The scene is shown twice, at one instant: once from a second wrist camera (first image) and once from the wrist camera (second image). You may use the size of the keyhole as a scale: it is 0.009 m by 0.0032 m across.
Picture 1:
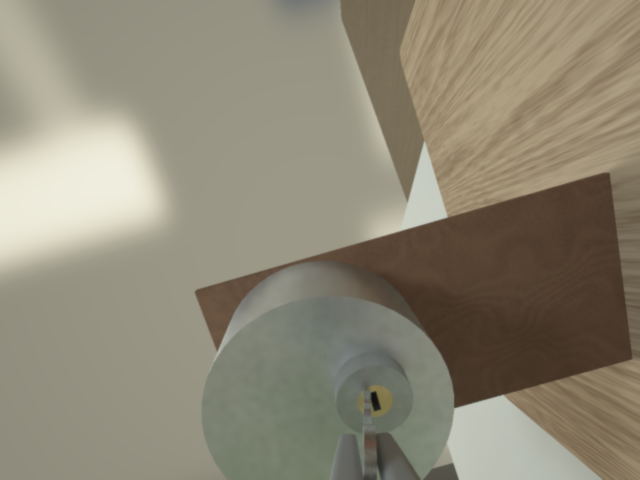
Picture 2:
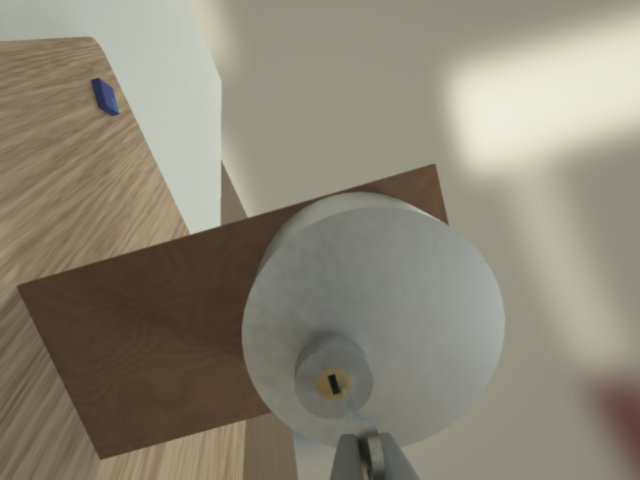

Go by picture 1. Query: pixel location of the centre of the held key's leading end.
(366, 392)
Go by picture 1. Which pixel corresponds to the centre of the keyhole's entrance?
(375, 401)
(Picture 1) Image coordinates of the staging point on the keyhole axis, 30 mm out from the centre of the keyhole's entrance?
(390, 455)
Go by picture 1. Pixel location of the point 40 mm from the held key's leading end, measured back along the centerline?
(369, 472)
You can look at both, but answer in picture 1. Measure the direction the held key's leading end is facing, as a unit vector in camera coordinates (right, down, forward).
[0.09, -0.26, 0.96]
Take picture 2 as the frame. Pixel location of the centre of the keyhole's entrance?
(334, 384)
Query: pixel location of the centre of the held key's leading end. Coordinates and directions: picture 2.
(343, 394)
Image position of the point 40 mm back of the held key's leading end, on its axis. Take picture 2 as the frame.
(371, 464)
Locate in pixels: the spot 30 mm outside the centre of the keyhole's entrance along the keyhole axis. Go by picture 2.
(340, 435)
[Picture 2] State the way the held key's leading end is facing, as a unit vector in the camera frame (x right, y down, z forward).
[-0.16, -0.18, 0.97]
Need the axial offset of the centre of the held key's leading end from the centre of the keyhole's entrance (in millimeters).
0 mm
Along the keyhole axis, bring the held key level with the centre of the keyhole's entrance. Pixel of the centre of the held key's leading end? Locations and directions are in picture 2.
(343, 393)
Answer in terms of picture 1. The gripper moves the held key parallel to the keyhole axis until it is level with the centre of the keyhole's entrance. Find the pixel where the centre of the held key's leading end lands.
(366, 392)
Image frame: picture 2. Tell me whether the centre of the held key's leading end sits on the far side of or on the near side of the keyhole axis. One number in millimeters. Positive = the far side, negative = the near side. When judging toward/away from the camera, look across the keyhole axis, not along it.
+5
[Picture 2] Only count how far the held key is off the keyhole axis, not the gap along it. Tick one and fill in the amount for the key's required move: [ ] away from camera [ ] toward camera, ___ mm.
Toward camera, 5 mm
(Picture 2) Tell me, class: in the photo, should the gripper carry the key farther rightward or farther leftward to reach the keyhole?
It should carry it farther leftward.
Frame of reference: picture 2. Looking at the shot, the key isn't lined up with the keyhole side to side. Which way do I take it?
Left
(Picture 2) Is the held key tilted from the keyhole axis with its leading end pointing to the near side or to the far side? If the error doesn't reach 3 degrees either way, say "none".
none
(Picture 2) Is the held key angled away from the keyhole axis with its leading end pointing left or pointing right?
Left
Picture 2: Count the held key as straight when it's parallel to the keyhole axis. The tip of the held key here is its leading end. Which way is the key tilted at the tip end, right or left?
Left
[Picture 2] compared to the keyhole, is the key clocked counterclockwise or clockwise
clockwise
